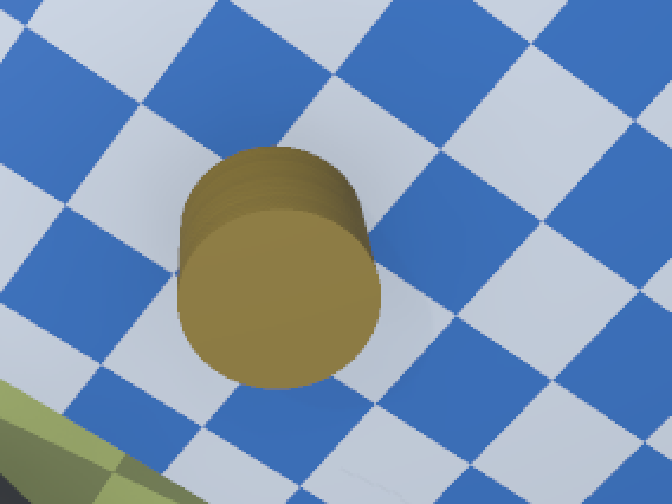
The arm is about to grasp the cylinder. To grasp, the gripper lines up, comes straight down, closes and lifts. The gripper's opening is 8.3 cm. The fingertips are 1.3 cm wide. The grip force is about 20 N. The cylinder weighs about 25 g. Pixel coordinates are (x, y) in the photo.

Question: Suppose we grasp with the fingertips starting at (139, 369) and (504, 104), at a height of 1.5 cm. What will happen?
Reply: It's held firmly, and lifts cleanly.
